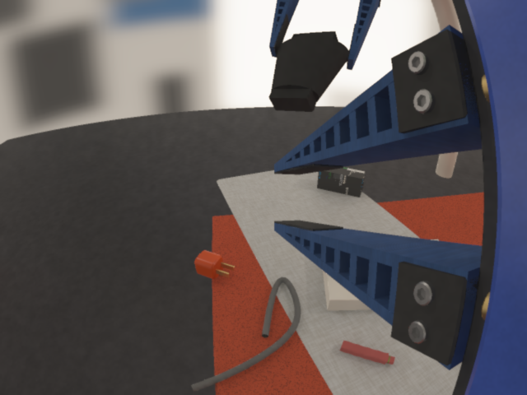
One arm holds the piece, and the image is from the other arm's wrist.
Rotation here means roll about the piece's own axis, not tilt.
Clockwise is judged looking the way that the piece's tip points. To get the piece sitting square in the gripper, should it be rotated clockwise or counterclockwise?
counterclockwise
